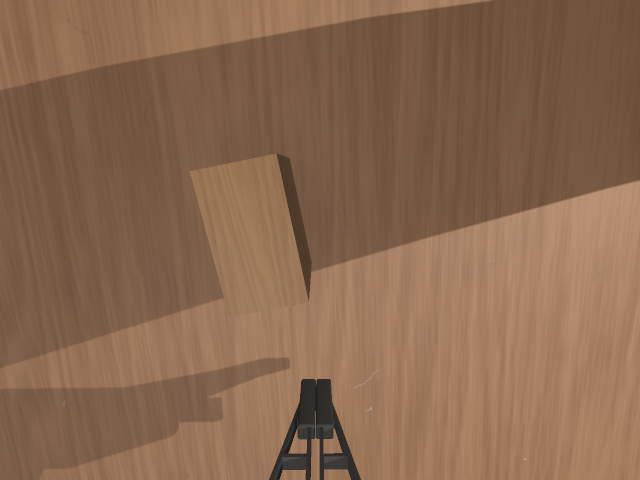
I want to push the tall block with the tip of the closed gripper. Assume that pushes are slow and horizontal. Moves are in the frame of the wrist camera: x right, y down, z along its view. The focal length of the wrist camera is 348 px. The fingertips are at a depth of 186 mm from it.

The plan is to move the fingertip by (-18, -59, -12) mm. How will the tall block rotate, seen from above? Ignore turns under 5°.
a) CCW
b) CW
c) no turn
c

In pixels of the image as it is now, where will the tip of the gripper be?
(278, 277)

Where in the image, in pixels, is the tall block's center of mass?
(263, 226)

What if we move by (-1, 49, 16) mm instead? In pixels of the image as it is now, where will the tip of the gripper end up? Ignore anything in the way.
(314, 457)

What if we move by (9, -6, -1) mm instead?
(332, 374)
